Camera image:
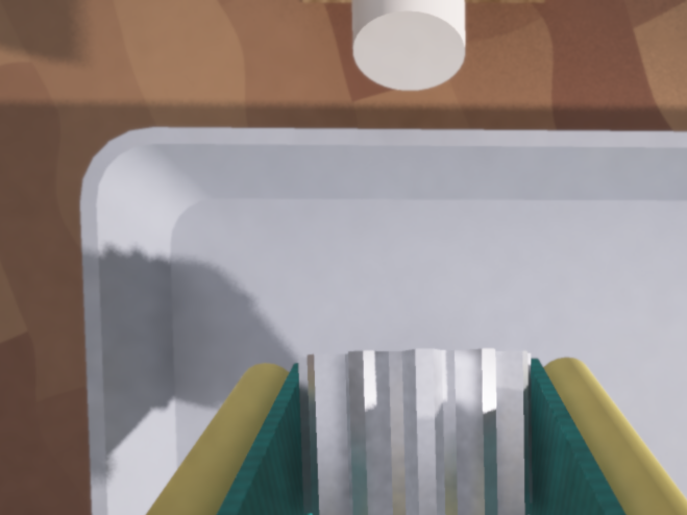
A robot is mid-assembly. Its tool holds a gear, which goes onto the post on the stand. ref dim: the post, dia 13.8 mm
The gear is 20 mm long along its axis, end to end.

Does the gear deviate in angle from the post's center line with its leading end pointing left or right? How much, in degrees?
0 degrees
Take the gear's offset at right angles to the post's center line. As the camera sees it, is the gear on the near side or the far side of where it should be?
the far side
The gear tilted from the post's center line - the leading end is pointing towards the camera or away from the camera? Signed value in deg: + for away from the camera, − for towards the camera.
0
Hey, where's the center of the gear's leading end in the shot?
x=415, y=356
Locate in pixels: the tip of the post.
x=409, y=55
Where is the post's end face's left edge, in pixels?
x=353, y=55
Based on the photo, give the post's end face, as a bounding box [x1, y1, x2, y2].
[353, 11, 464, 90]
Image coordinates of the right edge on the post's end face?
x=464, y=55
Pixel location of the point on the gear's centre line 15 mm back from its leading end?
x=418, y=465
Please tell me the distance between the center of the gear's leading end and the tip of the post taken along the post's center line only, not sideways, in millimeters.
37.1
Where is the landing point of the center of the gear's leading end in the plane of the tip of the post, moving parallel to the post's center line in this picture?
x=409, y=77
